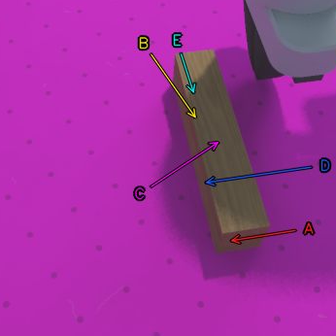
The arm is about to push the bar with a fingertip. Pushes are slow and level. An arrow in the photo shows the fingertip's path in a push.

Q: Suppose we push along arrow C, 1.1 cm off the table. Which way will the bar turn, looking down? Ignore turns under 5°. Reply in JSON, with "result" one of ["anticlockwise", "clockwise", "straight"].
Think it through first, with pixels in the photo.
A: The push goes from (151, 186) to (217, 142).
In the photo, it goes mostly right.
The center of mass is at (214, 144).
The push's line passes through the center of mass.
Pushing right, through the center of mass, slides it with almost no turn.
Answer: {"result": "straight"}
